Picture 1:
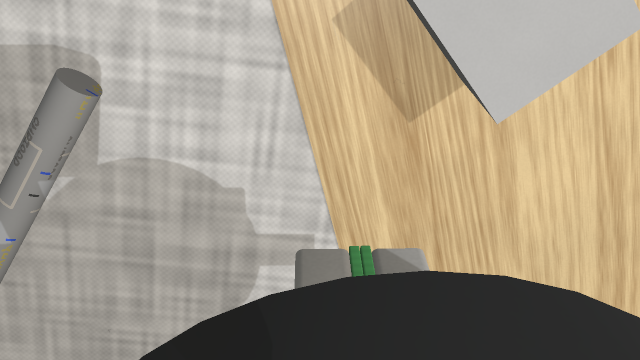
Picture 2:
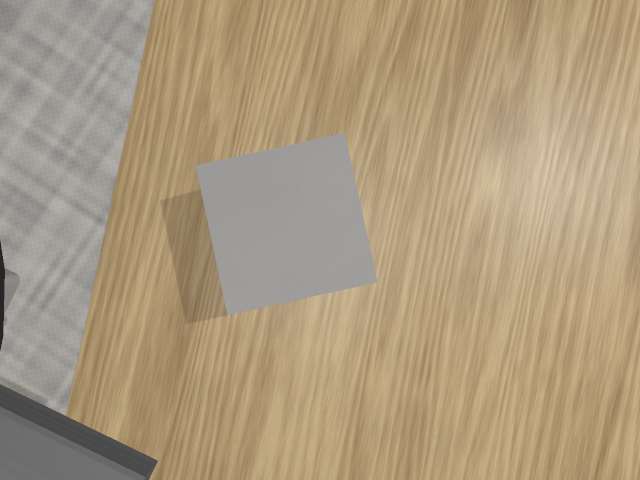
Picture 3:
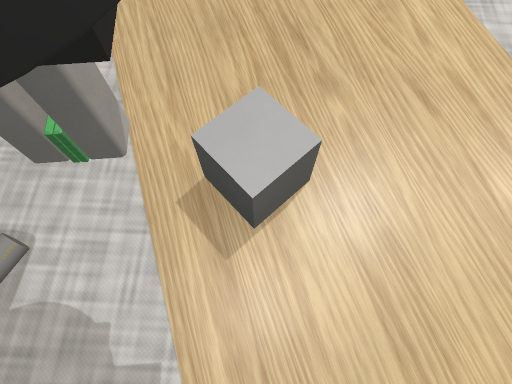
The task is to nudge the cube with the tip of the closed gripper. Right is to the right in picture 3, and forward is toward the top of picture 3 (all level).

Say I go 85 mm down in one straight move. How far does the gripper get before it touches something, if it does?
All the way
